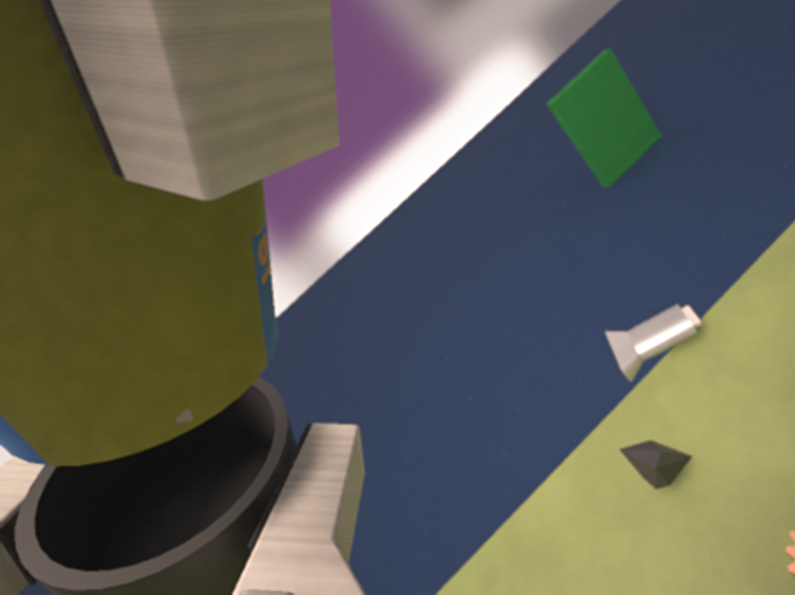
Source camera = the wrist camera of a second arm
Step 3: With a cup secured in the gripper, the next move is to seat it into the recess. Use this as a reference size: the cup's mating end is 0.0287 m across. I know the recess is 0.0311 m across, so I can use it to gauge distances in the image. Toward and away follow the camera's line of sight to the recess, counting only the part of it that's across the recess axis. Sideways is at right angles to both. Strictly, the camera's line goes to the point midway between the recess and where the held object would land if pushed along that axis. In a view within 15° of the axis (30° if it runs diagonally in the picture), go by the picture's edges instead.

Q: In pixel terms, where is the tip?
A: (154, 361)
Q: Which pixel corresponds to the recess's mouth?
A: (167, 454)
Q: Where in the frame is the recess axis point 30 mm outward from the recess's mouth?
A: (79, 299)
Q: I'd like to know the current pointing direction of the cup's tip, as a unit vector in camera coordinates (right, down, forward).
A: [0.00, 0.89, 0.46]
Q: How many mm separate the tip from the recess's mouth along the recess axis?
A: 22 mm
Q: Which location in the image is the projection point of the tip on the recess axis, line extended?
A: (109, 352)
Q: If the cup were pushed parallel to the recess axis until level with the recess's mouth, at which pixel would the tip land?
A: (206, 464)
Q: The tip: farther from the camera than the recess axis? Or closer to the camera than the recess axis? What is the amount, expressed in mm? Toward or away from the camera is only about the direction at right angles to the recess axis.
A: 6 mm closer
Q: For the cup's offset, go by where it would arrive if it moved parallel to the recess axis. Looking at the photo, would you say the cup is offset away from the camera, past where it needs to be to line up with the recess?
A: No
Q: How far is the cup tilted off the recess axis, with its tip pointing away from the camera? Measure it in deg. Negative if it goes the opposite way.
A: -2.5
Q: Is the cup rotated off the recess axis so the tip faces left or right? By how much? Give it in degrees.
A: 2.3° left
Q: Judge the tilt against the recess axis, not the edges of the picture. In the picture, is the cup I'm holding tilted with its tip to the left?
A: Yes
